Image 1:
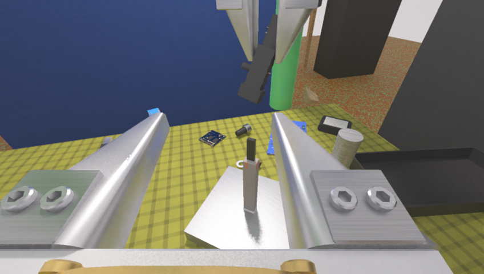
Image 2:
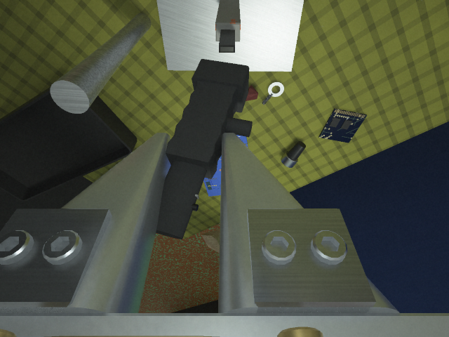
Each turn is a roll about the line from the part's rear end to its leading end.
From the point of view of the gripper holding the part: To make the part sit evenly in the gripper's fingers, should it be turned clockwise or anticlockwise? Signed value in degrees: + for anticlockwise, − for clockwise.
-3
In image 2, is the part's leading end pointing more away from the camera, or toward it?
away
